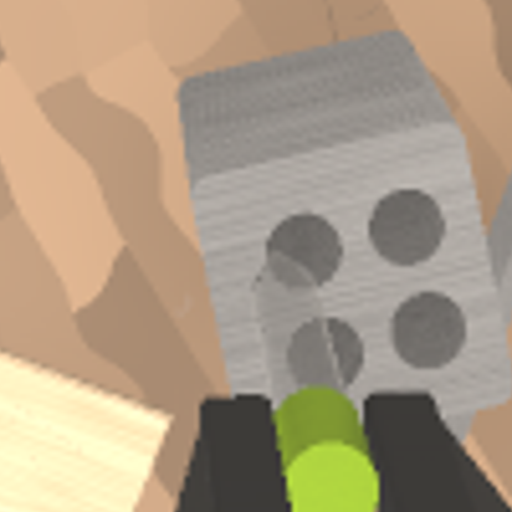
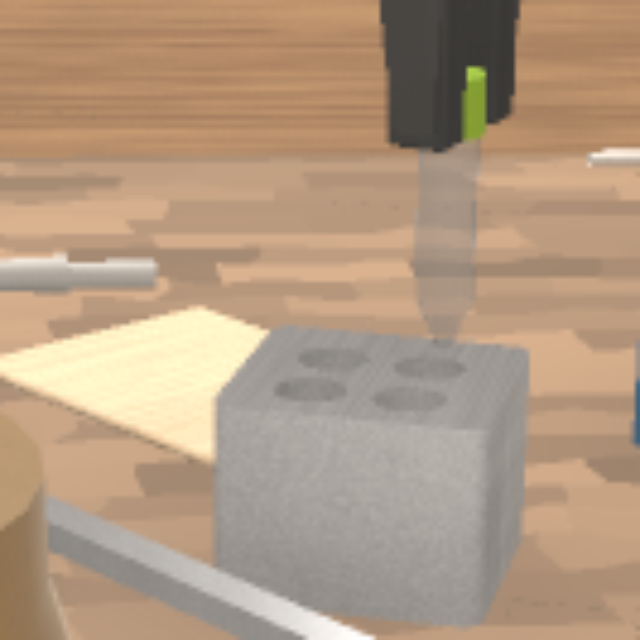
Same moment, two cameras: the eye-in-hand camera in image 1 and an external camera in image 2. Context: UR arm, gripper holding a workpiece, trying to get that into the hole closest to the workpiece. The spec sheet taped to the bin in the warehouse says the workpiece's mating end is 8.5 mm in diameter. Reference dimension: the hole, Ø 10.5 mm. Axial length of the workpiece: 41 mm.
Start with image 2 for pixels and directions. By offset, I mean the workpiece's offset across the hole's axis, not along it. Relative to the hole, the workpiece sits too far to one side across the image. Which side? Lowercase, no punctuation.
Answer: right

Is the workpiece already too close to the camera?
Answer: No
